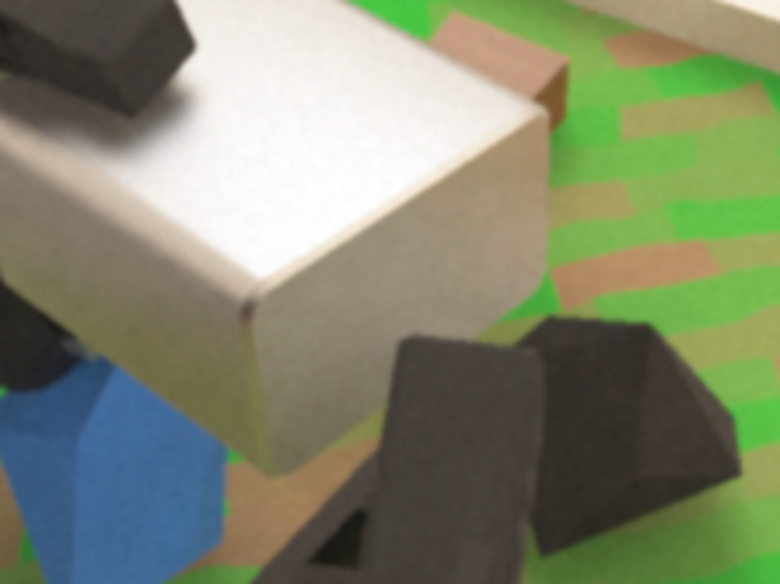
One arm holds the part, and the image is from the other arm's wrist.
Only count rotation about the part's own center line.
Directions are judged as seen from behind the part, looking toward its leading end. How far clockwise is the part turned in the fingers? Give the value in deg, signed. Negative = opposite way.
-15
